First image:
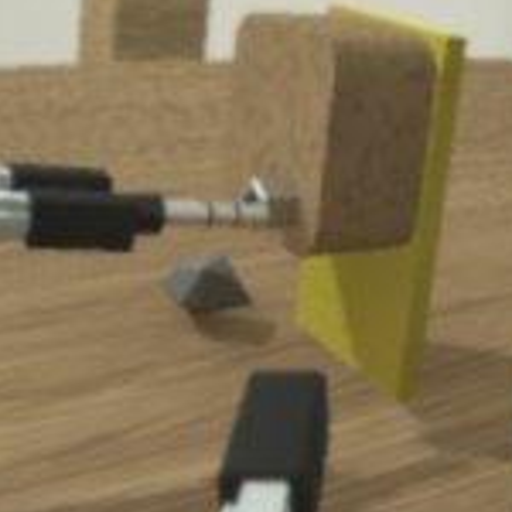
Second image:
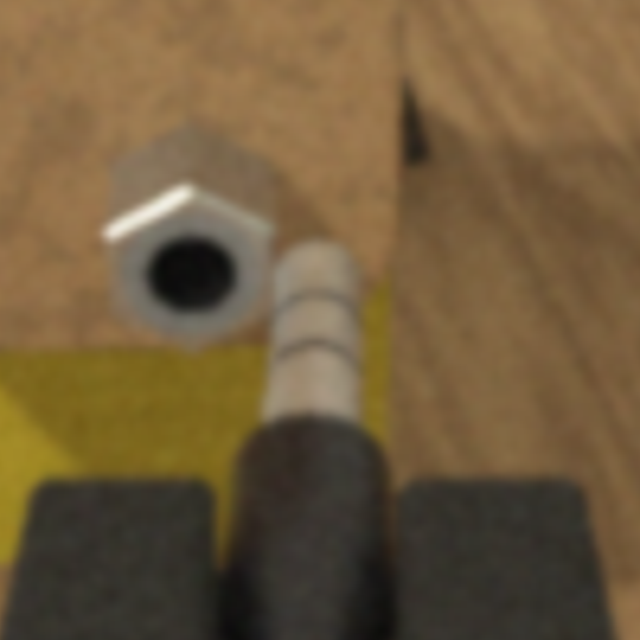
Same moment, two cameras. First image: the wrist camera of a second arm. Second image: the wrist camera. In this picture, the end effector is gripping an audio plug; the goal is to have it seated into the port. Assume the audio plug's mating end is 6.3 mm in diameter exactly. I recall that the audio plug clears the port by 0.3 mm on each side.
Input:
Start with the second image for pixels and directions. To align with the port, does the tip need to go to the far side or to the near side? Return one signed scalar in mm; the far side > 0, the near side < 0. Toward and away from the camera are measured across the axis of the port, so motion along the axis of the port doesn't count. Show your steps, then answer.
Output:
The second image: tip at (318, 274), port at (191, 274)
The first image: tip at (266, 215), port at (251, 205)
Let g be the gap along the axis, d the offset away from the second image's camera, and s the offset to the right in the second image
s ≈ 9.4 mm
In the second image it looks 0.0 mm out along the axis: 0.5 g + 0.86 d - 0.05 s = 0.0
In the first image it looks -3.7 mm out along the axis: 0.9 g + 0.14 d - 0.42 s = -3.7
Solving: g = 0.2 mm, d = 0.4 mm
Answer: -0.4
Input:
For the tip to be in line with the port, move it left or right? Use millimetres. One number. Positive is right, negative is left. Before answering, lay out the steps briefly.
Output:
Tip at (318, 274), port at (191, 274)
Gap along the axis ≈ 0.3 mm
Pushed straight in, it lands at (318, 272)
Its miss has a component of 126.9 px right
Scale that way ≈ 13.46 px/mm
Offset = 126.9 / 13.46 = 9.4 mm
Answer: -9.4
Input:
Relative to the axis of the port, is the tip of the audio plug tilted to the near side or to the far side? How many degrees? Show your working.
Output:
Tip at (318, 274)
30 mm back along its center line: (311, 484)
If it were straight, that would be at (340, 513)
The difference has a component of 29.1 px to the near side
At about 13.01 px/mm, that's 29.1 / 13.01 = 2.2 mm
Its rear end leans asin(2.2 / 30) = 4° that way, so its tip points to the far side
Answer: 4 degrees to the far side
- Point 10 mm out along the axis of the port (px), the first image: (218, 207)
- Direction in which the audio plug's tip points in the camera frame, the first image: [0.83, 0.00, 0.56]
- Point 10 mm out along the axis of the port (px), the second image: (191, 346)
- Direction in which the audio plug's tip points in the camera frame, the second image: [0.02, -0.41, 0.91]
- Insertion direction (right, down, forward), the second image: [-0.04, -0.48, 0.88]
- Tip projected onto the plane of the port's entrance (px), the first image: (267, 215)
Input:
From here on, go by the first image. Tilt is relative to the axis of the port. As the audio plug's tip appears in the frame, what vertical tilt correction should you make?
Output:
Tip tilted up
